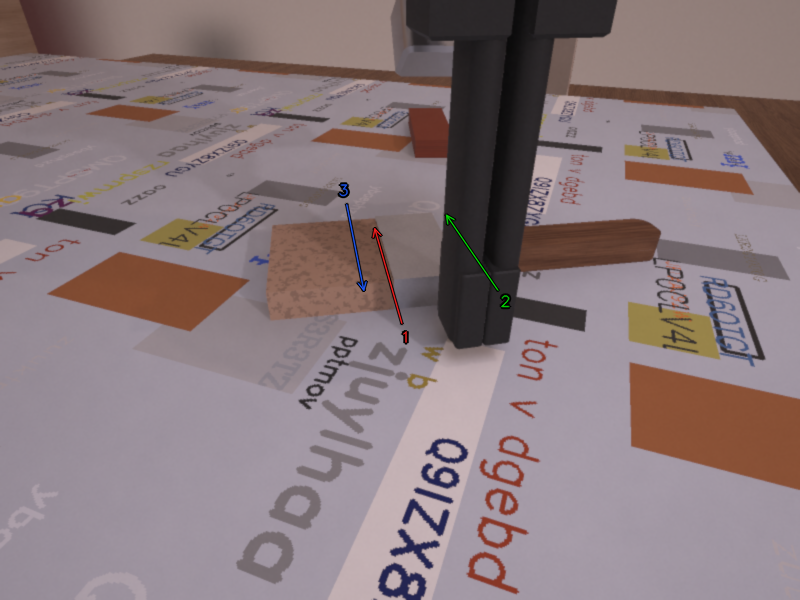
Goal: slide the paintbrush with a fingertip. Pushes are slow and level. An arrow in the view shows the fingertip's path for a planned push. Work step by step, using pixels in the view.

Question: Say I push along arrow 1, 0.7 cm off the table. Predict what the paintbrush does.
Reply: Center of mass: (430, 255)
Path: (401, 323) to (374, 228)
Looking along the push, its line passes 2.0 cm left of the center of mass.
Pushing on the left turns it clockwise.
Answer: It slides, and turns clockwise by about 35° (seen from above).
